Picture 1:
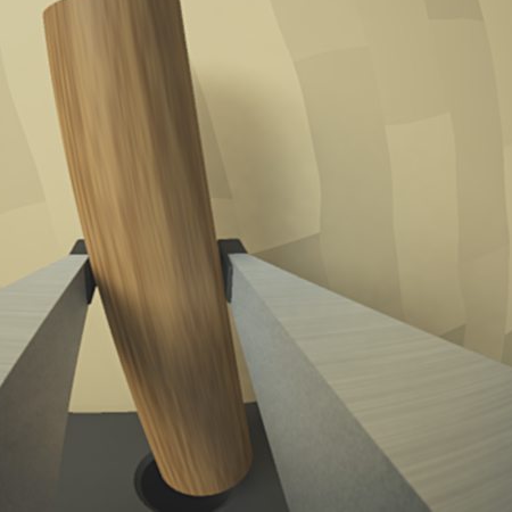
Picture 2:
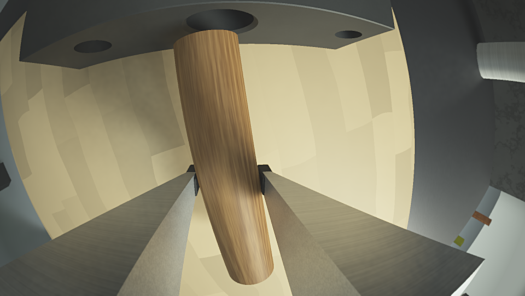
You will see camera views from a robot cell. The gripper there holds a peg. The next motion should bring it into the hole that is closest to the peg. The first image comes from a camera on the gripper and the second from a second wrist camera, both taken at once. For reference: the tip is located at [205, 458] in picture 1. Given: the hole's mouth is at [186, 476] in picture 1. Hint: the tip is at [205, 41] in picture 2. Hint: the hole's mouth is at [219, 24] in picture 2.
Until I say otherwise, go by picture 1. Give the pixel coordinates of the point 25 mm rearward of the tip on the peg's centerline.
[190, 405]
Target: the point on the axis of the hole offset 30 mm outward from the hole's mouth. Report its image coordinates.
[177, 414]
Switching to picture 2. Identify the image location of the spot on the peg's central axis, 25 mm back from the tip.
[212, 94]
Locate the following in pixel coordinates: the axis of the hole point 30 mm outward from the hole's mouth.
[221, 87]
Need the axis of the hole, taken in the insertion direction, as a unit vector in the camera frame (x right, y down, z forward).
[-0.04, -0.97, -0.23]
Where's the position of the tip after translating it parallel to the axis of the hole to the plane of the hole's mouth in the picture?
[205, 26]
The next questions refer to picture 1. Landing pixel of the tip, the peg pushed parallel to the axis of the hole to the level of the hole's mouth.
[207, 473]
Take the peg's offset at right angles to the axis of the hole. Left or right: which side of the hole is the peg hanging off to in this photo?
right
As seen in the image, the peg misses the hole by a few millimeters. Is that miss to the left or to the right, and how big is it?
To the right, 6.7 mm
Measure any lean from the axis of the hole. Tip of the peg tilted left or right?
Right
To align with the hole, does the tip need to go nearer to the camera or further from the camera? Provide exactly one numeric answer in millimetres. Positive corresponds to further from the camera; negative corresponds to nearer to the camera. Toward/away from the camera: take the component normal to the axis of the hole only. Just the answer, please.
-0.6
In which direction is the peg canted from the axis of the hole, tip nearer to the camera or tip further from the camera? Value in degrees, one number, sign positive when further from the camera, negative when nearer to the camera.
0
